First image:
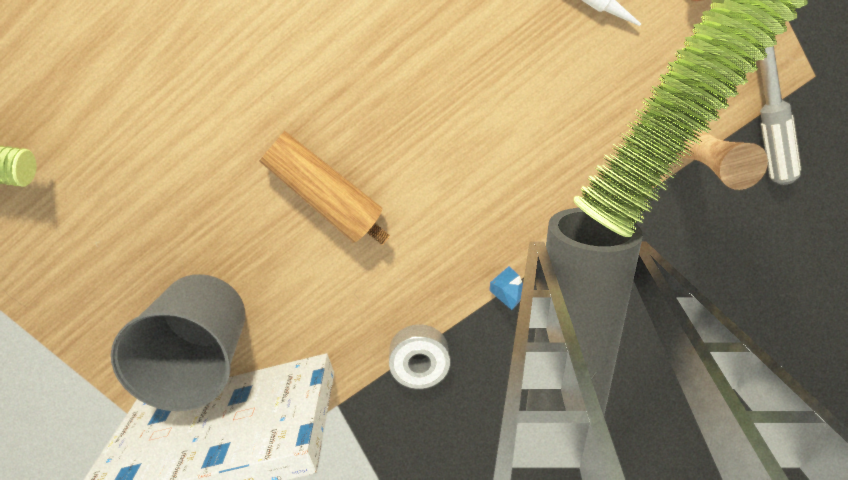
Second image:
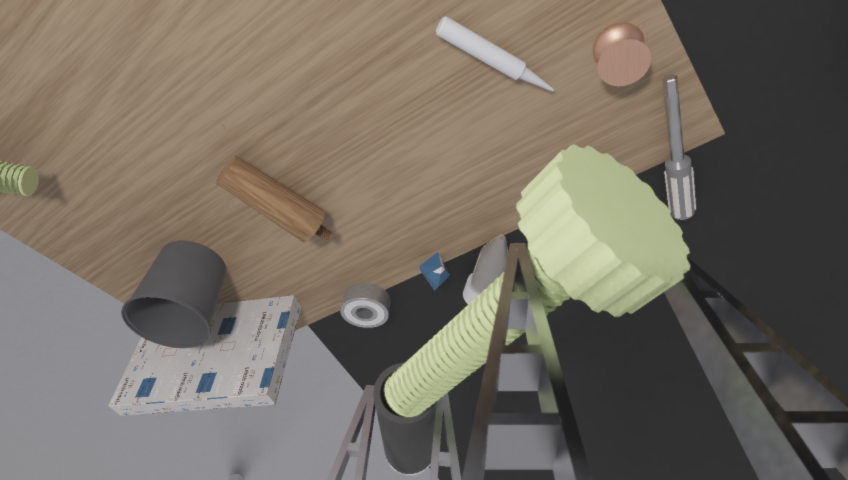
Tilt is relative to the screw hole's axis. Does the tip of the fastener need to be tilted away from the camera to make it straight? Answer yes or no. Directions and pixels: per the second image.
yes
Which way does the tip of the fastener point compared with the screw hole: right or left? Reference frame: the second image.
Left
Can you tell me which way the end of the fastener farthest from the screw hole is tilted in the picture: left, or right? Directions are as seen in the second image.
Right
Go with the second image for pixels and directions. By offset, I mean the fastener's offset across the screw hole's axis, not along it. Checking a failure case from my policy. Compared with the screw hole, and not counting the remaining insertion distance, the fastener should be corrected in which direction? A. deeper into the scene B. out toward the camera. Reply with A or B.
A
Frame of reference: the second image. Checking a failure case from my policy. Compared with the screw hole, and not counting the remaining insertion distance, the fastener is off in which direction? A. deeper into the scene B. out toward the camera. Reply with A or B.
B
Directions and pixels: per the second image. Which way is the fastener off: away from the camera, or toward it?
toward
